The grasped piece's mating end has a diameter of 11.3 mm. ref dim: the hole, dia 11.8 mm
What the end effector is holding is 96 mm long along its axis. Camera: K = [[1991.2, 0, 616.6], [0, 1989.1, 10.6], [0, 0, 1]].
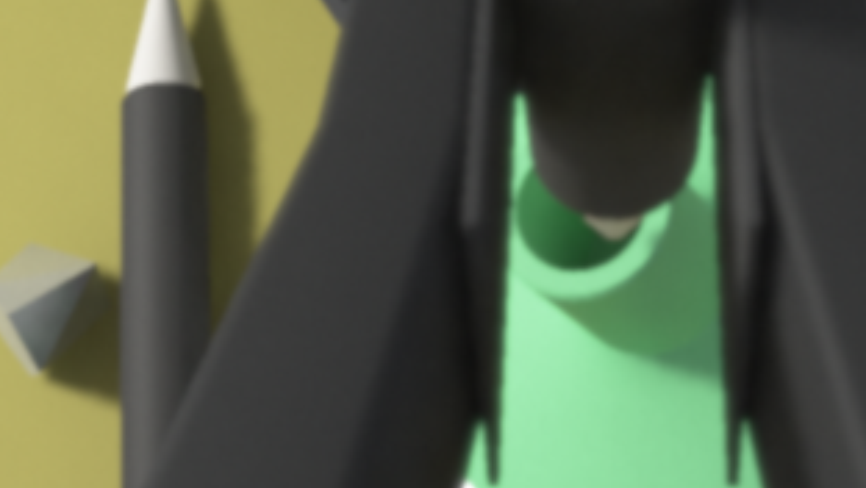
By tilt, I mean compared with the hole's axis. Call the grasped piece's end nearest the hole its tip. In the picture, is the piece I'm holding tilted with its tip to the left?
Yes

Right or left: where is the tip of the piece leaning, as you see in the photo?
left

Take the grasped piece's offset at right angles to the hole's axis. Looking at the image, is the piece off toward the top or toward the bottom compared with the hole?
It's off toward the bottom of the image.

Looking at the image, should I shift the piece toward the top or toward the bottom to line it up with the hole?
Shift it toward the top of the image.

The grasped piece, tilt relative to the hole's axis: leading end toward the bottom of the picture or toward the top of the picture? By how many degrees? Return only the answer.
1 degree down
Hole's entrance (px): (580, 204)
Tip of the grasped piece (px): (614, 225)
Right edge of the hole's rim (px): (647, 198)
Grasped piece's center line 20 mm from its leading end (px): (614, 145)
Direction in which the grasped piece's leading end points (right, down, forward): [0.00, 0.39, 0.92]
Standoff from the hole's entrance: 3 mm
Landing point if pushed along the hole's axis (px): (623, 234)
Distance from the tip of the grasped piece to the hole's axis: 5 mm
